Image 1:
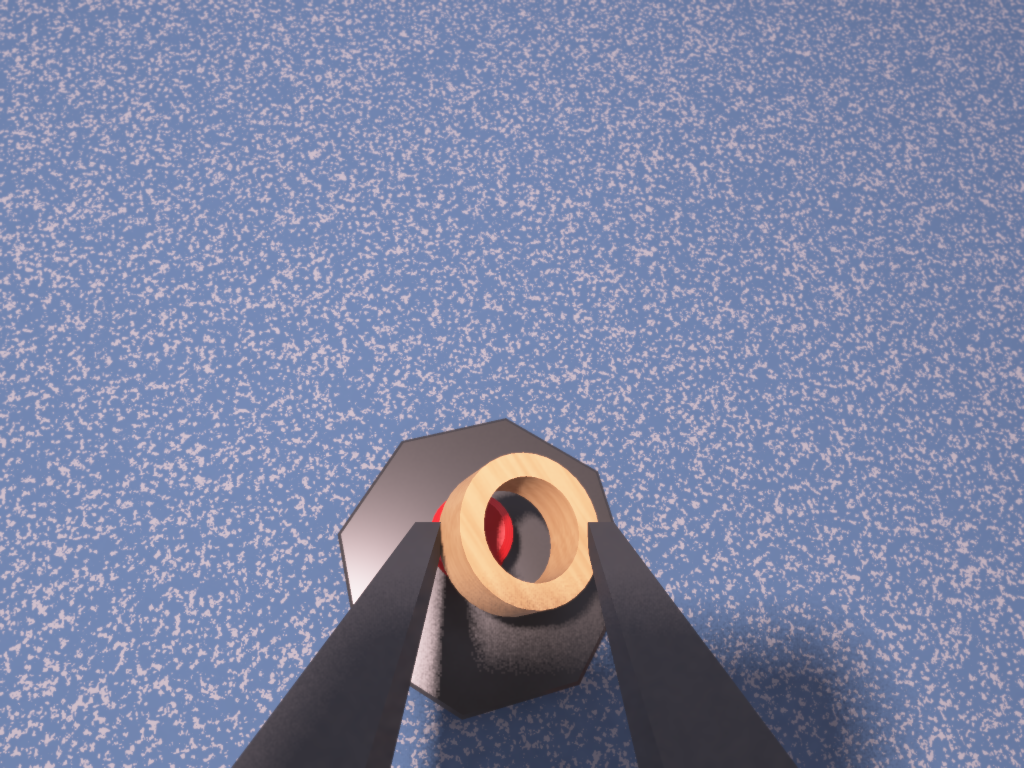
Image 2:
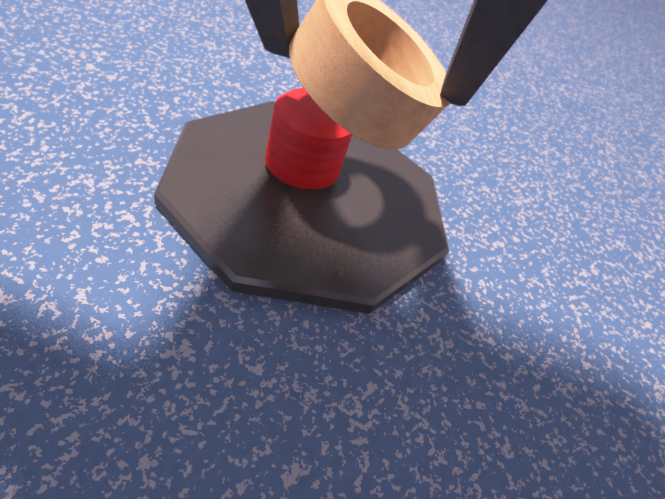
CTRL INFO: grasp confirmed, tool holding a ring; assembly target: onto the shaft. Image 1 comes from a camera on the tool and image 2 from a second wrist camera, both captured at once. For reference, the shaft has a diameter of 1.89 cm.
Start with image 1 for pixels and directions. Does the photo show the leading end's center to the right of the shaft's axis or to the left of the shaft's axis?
Right
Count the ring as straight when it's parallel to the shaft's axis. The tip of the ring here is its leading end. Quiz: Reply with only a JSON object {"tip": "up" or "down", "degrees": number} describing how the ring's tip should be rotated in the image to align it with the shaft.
{"tip": "up", "degrees": 2}
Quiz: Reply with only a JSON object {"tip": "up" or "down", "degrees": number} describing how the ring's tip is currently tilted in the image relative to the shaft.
{"tip": "down", "degrees": 2}
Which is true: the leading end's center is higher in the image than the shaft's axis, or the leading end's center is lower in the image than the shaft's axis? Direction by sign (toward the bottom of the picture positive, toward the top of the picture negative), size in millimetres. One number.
3.4
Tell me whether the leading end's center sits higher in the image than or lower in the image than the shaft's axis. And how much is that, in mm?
3.4 mm lower
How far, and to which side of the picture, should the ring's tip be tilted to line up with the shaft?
21° to the right
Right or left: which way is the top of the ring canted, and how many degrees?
Right, 21 degrees
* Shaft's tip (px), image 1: [472, 530]
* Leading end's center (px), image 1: [506, 540]
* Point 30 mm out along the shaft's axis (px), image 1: [478, 499]
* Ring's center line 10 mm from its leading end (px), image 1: [528, 530]
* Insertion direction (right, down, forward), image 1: [-0.10, 0.38, 0.92]
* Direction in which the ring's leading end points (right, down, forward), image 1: [-0.44, 0.37, 0.82]
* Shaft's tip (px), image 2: [317, 105]
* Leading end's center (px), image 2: [354, 90]
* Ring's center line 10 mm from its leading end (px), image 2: [385, 51]
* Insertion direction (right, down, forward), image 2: [-0.25, 0.66, 0.70]
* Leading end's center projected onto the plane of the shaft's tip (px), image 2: [343, 124]
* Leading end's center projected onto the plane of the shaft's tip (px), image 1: [503, 546]
